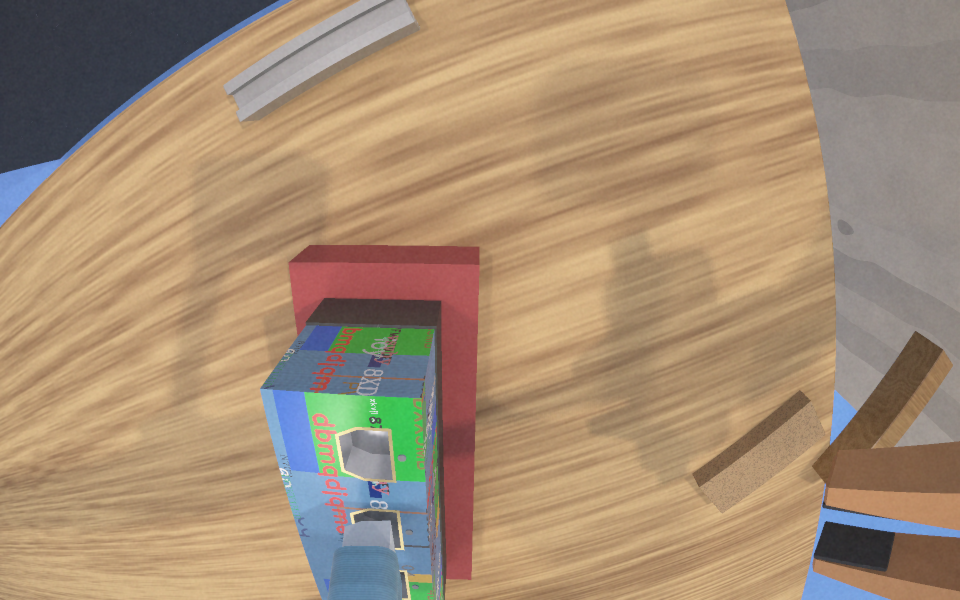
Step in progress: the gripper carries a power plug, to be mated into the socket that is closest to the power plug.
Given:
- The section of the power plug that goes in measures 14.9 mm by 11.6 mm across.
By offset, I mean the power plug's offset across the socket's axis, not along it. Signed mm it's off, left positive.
1.1 mm
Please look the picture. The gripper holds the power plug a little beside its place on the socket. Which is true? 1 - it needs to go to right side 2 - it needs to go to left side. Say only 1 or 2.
1
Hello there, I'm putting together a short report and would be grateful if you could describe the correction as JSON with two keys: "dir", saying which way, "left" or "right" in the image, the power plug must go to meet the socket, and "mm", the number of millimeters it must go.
{"dir": "right", "mm": 1.1}
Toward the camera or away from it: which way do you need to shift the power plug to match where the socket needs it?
Away
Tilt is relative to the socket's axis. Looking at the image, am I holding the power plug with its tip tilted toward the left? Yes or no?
Yes
